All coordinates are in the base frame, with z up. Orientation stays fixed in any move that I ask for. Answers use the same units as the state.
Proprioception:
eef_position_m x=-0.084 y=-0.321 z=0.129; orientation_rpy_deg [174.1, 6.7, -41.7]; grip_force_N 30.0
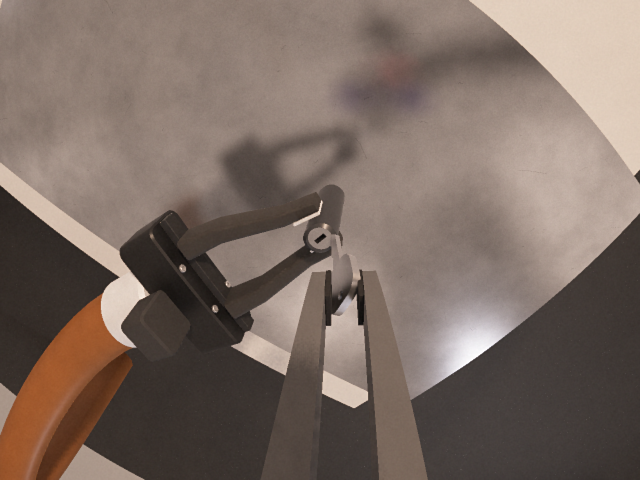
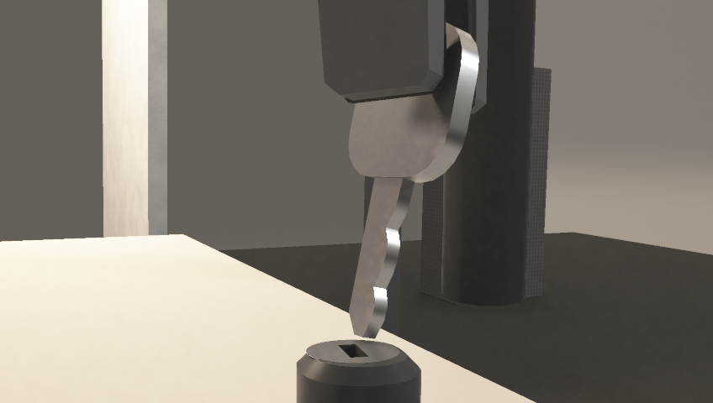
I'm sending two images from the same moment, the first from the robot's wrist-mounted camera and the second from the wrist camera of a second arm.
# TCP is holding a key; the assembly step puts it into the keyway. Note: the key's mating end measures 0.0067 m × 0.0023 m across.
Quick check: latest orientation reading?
[174.1, 6.7, -41.7]
